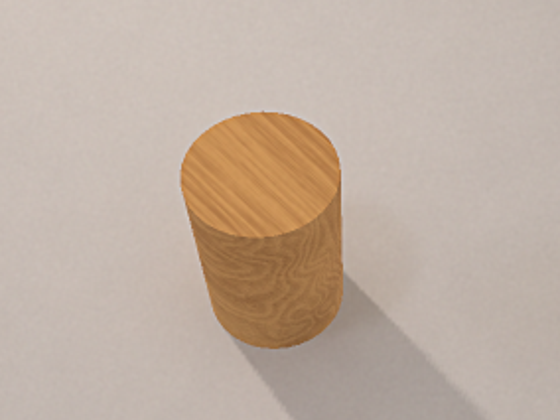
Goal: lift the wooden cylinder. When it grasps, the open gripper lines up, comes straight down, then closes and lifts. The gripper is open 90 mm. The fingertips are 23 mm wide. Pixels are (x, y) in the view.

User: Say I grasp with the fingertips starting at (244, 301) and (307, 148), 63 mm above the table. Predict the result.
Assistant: It's held firmly, and lifts cleanly.
